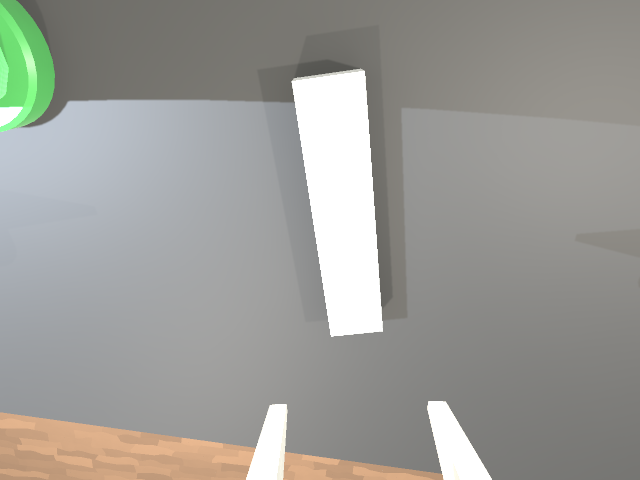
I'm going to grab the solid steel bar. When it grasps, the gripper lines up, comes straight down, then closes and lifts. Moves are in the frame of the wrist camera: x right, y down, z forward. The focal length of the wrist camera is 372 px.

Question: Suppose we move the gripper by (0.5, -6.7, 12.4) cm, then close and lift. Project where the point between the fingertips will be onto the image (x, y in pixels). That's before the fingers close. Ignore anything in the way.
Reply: (346, 229)

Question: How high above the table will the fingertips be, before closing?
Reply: 2.9 cm

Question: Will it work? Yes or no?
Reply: No
